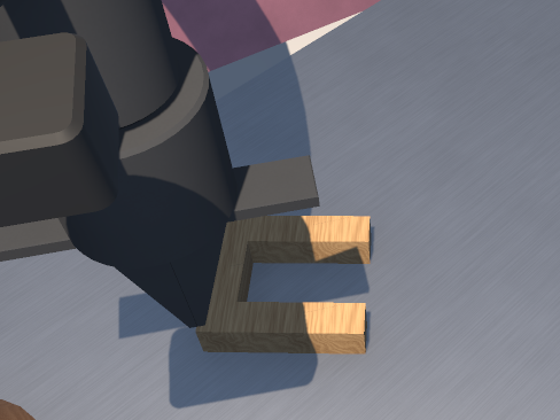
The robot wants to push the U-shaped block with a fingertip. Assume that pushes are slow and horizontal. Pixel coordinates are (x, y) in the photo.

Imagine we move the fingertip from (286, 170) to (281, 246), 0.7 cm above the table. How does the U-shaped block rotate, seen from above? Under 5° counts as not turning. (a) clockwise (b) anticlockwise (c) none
c
